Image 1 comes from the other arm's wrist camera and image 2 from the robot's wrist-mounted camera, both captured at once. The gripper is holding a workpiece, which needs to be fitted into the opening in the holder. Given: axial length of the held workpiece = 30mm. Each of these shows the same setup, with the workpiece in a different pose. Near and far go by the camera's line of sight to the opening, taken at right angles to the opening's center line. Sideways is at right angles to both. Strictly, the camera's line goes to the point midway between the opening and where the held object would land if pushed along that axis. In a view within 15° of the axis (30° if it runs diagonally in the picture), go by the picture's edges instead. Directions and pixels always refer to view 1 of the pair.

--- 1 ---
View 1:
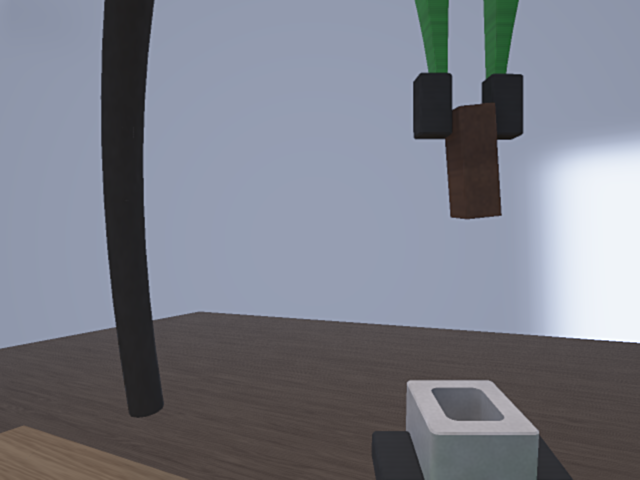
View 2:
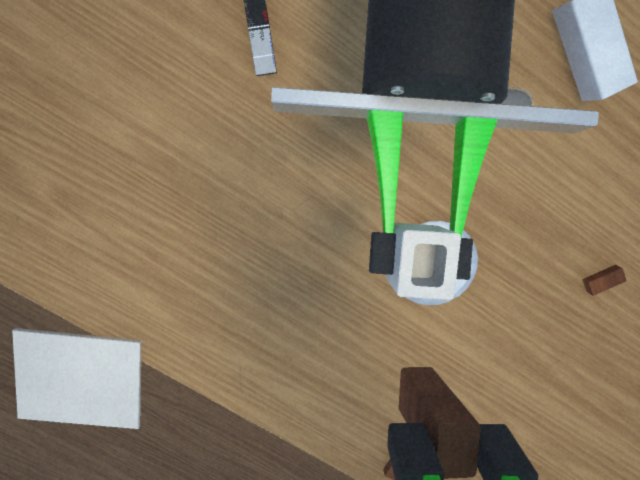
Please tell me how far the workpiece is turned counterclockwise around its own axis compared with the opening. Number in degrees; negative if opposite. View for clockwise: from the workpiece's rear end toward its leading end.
3
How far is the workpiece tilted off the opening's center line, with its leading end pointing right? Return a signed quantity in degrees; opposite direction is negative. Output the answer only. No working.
6
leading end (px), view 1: (474, 216)

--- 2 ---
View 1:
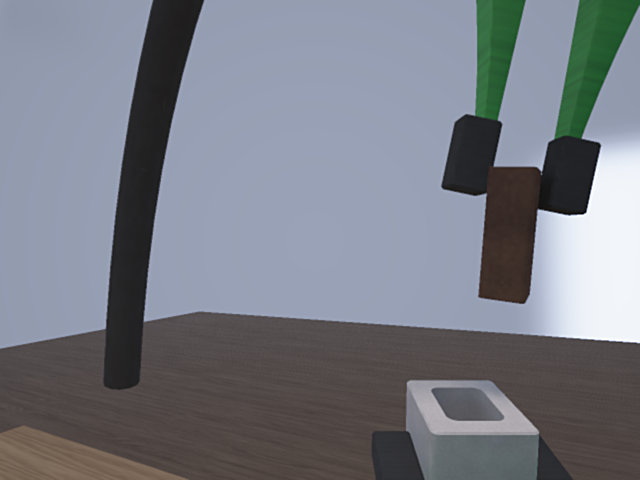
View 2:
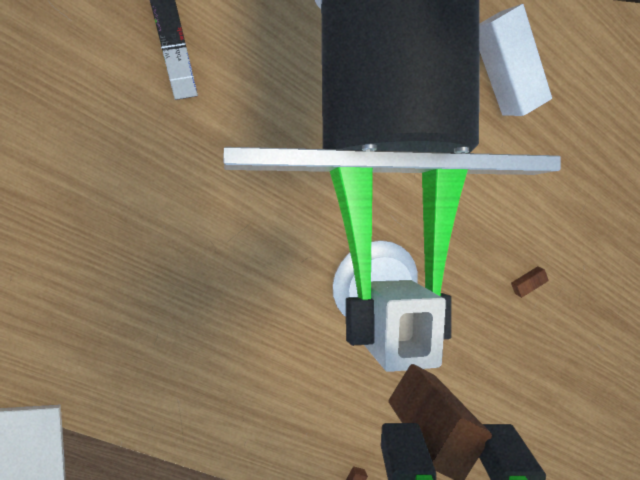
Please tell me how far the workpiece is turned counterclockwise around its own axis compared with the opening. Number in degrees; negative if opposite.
-30
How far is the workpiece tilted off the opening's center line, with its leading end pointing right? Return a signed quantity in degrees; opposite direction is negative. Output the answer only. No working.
-2
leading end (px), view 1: (504, 295)

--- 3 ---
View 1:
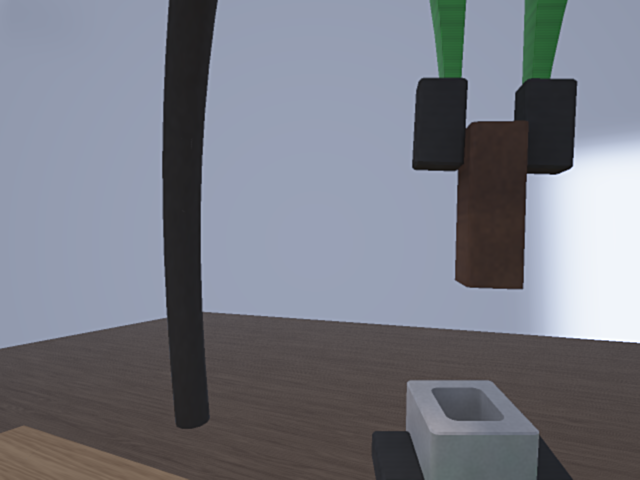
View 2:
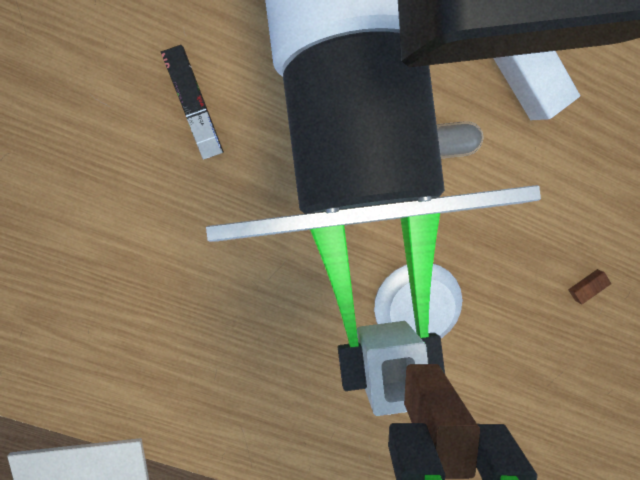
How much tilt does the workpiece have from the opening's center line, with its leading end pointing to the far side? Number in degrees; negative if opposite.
-5
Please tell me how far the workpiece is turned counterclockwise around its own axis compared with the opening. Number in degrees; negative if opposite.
-8
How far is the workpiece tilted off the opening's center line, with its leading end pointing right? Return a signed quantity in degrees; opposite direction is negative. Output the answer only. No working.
1
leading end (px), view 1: (486, 284)
